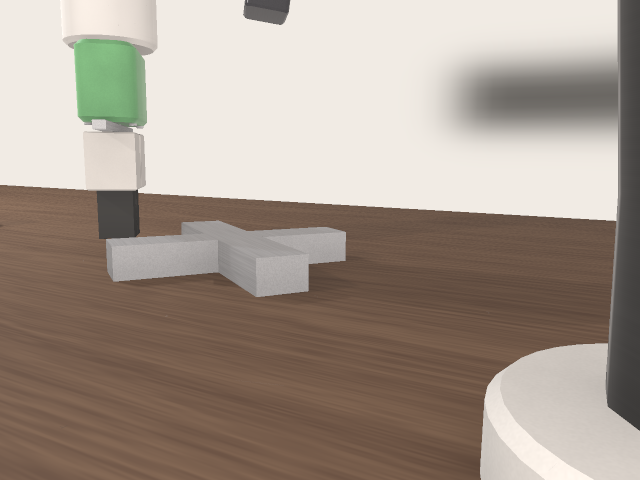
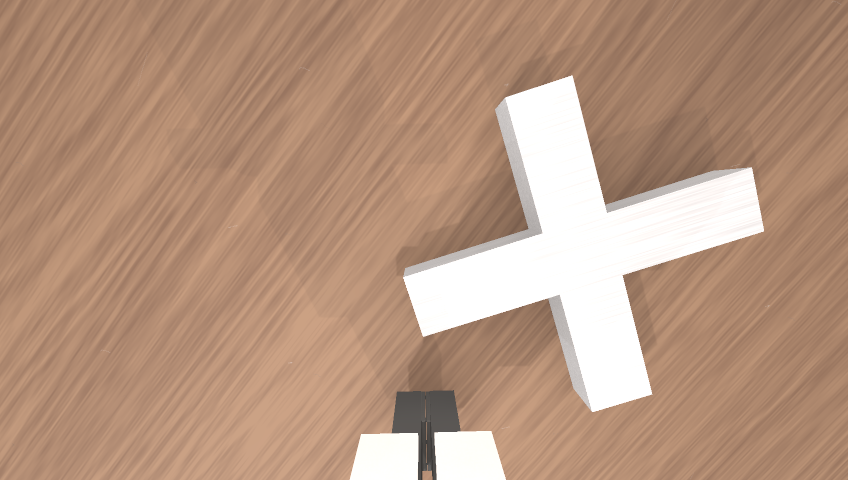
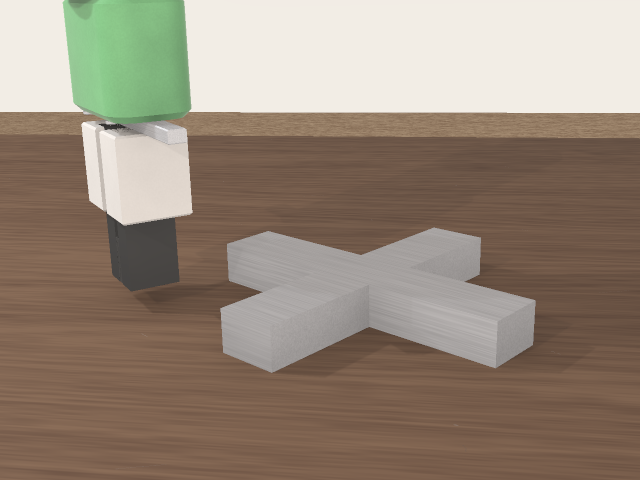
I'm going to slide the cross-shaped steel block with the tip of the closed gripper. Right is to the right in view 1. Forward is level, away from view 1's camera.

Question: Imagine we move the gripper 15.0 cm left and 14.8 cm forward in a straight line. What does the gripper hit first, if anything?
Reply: Nothing
